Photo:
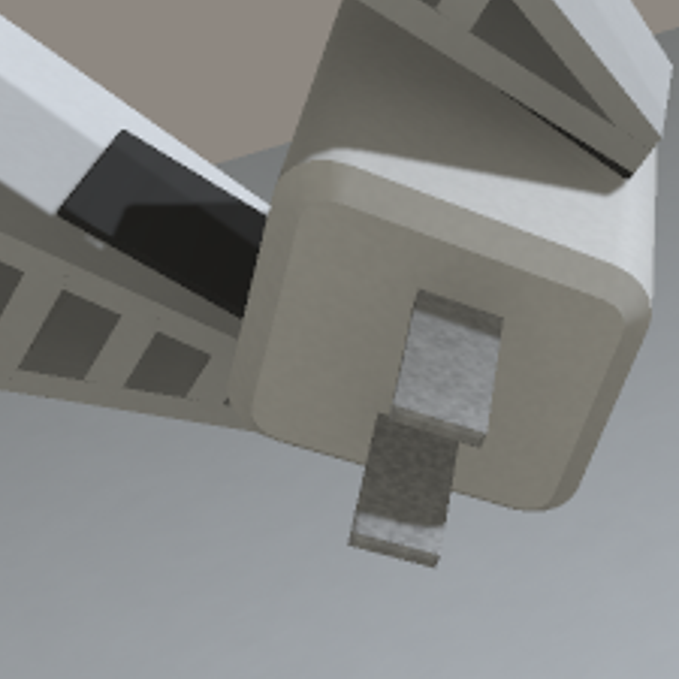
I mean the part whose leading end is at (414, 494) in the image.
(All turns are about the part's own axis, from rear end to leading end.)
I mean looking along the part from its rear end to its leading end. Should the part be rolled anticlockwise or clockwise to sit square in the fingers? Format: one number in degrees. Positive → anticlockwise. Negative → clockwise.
13.6

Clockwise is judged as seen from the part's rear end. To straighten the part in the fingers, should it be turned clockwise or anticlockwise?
anticlockwise

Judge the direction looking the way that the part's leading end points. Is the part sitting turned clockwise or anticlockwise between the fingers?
clockwise

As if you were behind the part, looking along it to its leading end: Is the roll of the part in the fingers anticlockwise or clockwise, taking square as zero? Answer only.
clockwise

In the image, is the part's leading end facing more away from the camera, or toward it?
toward
